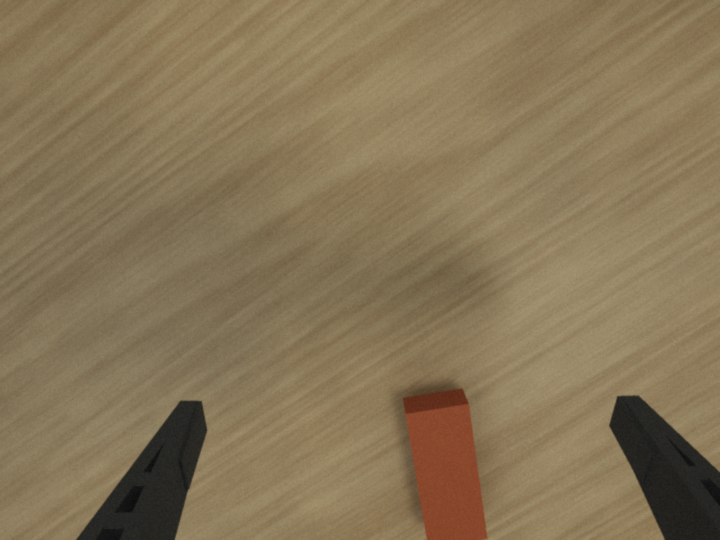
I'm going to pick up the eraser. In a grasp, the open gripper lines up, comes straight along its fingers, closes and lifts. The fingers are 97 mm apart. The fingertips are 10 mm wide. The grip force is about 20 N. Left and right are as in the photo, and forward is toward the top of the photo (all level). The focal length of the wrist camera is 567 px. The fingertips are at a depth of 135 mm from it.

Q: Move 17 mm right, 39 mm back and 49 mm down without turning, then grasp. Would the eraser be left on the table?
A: No

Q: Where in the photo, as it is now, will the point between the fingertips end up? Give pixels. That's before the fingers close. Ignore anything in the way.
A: (444, 446)

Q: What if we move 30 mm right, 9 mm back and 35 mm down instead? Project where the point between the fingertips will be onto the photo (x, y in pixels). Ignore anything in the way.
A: (498, 384)
